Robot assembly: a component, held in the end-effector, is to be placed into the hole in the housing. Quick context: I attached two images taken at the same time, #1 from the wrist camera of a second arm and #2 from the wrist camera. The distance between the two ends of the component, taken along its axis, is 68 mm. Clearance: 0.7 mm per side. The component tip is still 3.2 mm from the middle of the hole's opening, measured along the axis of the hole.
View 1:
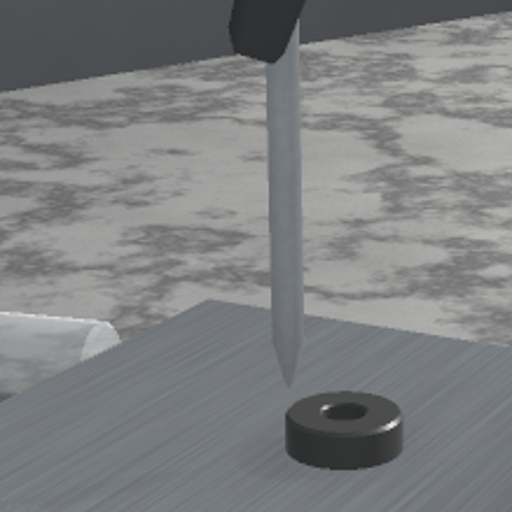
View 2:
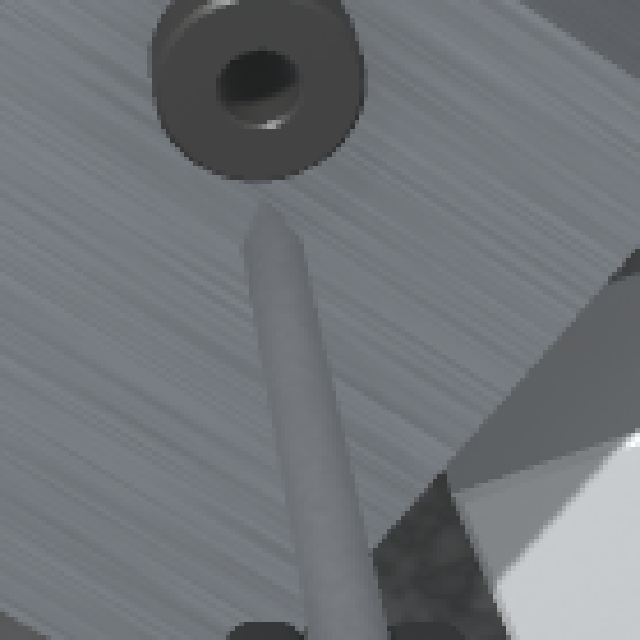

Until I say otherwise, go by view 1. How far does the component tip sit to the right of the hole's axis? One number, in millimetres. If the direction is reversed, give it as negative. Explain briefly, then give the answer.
Tip at x=289, y=386, hole at x=344, y=411
Gap along the axis ≈ 3.2 mm
Pushed straight in, it lands at x=289, y=414
Its miss has a component of 54.5 px to the left
Scale that way ≈ 9.19 px/mm
Offset = 54.5 / 9.19 = 5.9 mm
So: -5.9
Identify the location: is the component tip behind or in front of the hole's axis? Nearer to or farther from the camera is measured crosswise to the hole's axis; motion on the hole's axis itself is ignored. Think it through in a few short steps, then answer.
View 1: tip at x=289, y=386, hole at x=344, y=411
View 2: tip at x=263, y=204, hole at x=260, y=89
Let g be the gap along the axis, d the offset away from view 1's camera, and s the offset to the right in view 1
s ≈ -5.9 mm
In view 1 it looks 2.7 mm out along the axis: 0.93 g + 0.37 d + 0.01 s = 2.7
In view 2 it looks -1.2 mm across the axis (right is positive): -0.95 d + 0.3 s = -1.2
Solving: g = 3.2 mm, d = -0.6 mm
So: In front
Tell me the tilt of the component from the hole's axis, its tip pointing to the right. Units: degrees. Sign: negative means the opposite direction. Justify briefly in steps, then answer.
Tip at x=289, y=386
30 mm back along its center line: x=283, y=115
If it were straight, that would be at x=283, y=115
The difference has a component of 0.0 px to the left
At about 9.64 px/mm, that's 0.0 / 9.64 = 0.0 mm
Its tail end leans asin(0.0 / 30) = 0° that way
So: 0
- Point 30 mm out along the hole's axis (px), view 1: x=341, y=143
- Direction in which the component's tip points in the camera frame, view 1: [0.01, 0.97, 0.24]
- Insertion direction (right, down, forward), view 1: [0.01, 0.97, 0.24]
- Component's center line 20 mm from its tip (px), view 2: x=301, y=398
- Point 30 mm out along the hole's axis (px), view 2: x=321, y=373
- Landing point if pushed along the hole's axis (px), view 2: x=258, y=178
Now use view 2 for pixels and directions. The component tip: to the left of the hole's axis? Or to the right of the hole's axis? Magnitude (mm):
1.2 mm left
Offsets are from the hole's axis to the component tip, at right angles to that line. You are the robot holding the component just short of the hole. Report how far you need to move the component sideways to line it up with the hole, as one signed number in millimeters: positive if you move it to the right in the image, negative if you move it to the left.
+1.2 mm
